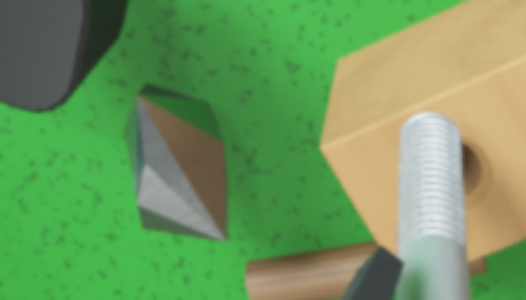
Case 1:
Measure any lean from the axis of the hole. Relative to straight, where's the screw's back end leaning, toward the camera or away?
It's leaning away from the camera.

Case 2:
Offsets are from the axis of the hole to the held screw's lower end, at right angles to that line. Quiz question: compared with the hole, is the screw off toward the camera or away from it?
Toward it

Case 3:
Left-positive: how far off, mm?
3 mm
